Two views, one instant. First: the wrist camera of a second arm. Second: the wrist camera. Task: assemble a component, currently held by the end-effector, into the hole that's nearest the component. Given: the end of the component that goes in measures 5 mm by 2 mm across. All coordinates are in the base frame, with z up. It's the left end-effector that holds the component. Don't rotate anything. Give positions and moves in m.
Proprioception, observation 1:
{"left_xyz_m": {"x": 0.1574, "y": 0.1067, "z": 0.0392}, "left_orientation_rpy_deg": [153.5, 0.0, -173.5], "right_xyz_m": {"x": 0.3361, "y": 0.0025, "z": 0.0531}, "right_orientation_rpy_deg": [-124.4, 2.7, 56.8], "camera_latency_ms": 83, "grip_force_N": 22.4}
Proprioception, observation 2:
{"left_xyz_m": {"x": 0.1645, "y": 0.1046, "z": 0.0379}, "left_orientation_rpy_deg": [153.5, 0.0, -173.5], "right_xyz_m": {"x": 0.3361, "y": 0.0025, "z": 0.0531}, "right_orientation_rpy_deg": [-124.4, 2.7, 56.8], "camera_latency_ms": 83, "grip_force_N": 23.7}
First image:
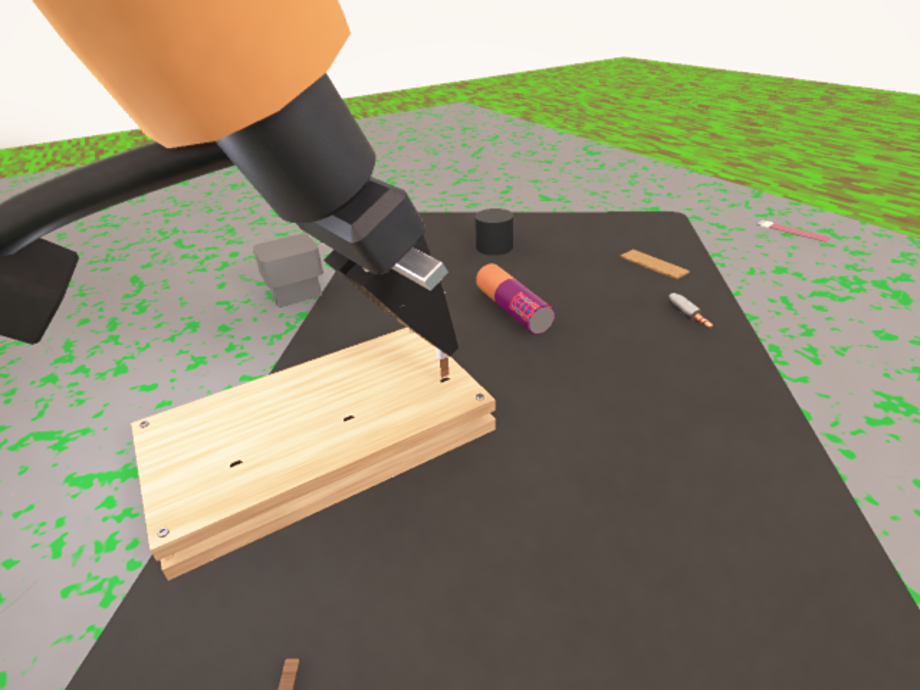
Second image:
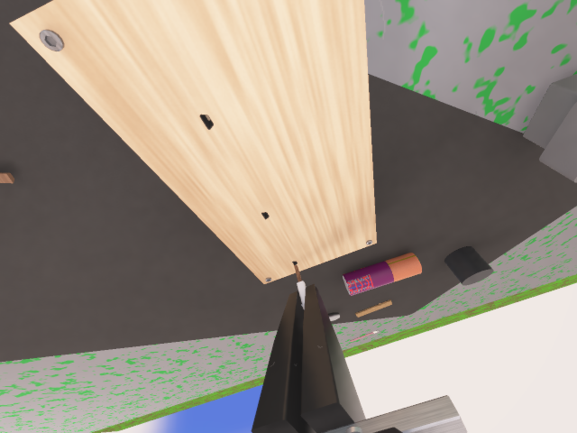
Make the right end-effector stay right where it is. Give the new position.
{"x": 0.3361, "y": 0.0025, "z": 0.0531}
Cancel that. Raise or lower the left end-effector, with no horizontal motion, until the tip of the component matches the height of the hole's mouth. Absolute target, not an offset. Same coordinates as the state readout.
{"x": 0.1645, "y": 0.1046, "z": 0.0352}
